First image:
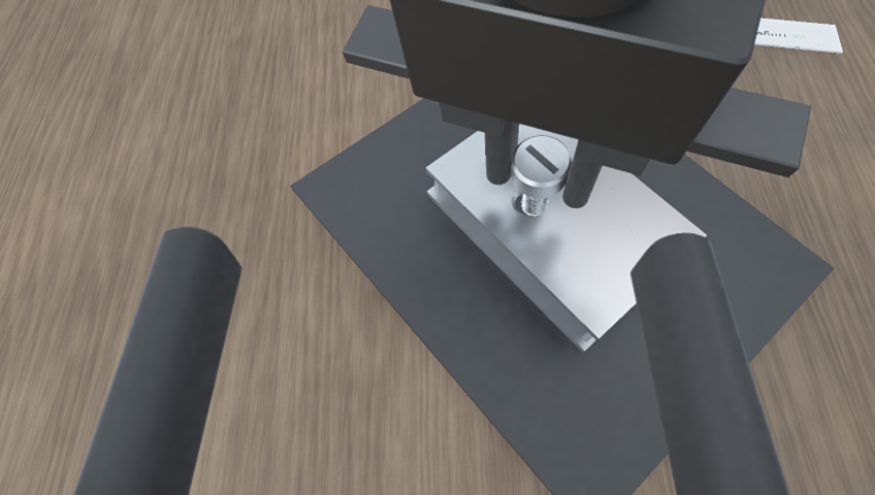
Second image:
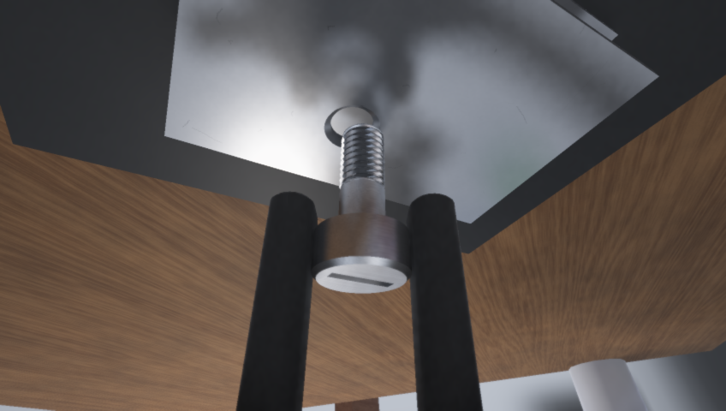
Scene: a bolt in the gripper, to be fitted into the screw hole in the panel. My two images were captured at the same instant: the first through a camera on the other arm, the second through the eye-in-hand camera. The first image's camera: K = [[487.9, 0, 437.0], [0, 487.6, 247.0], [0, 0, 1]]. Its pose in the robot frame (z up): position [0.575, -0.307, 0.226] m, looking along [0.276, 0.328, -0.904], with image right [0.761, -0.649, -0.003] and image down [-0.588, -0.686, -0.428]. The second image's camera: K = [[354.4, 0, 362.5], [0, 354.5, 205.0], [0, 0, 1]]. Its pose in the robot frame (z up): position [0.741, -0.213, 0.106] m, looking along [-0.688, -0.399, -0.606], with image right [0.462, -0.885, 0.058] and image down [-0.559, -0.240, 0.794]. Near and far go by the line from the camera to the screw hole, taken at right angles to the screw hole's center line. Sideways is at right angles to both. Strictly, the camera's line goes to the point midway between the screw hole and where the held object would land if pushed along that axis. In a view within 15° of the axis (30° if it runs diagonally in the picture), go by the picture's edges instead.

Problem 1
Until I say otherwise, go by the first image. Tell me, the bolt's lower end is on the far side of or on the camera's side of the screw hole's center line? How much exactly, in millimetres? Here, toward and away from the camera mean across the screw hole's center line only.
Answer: camera's side, 2 mm

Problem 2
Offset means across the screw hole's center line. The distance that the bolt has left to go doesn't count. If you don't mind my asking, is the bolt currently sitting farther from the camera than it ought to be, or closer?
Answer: closer

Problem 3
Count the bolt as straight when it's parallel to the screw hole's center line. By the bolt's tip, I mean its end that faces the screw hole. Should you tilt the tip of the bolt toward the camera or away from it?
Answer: toward

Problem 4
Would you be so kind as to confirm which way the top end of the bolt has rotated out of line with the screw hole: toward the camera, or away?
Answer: Toward

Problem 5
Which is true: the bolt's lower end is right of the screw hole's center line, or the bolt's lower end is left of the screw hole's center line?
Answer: right

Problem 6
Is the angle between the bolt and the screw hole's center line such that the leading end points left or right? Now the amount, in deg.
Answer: right, 4°

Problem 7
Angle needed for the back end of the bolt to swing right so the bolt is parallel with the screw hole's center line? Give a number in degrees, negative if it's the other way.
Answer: +4
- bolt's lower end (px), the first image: [534, 205]
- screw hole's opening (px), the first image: [528, 202]
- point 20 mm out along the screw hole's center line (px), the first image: [536, 178]
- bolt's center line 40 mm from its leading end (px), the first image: [541, 161]
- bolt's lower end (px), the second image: [363, 136]
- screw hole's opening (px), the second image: [352, 128]
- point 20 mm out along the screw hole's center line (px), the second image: [355, 182]
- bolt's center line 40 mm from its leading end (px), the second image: [361, 272]
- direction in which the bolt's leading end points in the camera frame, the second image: [0.01, -0.87, 0.50]
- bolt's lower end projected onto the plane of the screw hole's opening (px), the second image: [362, 132]
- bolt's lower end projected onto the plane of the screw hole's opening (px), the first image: [533, 206]
